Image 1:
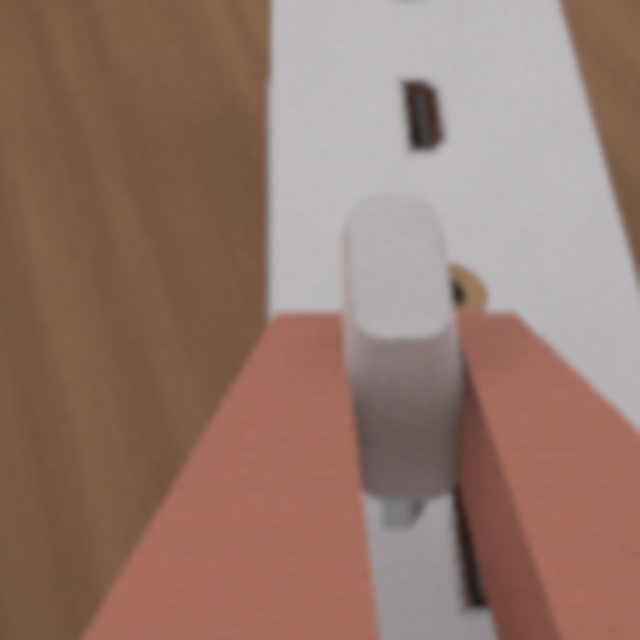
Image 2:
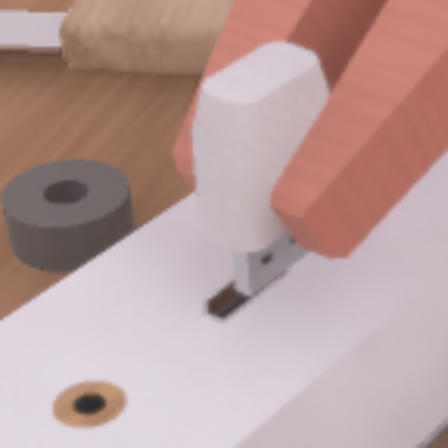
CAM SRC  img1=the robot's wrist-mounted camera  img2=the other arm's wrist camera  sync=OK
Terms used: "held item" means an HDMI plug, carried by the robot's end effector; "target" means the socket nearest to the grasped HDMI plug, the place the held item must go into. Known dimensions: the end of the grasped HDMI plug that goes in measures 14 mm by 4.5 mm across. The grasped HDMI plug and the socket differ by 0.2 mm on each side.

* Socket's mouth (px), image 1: (480, 540)
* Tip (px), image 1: (400, 464)
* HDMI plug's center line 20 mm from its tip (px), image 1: (398, 337)
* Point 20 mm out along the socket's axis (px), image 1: (494, 420)
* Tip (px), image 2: (270, 267)
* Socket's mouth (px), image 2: (242, 289)
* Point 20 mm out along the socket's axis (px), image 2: (229, 171)
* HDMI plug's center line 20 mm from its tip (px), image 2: (264, 142)
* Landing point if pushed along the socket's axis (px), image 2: (274, 318)
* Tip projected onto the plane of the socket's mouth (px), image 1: (397, 513)

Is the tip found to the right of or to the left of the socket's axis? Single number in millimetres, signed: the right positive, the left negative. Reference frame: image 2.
4.2

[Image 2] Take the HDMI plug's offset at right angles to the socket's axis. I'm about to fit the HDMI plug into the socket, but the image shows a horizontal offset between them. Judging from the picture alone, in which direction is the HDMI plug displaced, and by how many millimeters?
Right, 4.2 mm.

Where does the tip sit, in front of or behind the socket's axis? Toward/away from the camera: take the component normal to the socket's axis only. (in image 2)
In front

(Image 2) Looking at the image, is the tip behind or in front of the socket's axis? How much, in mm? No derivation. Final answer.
7.7 mm in front

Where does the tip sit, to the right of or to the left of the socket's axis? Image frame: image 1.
Left
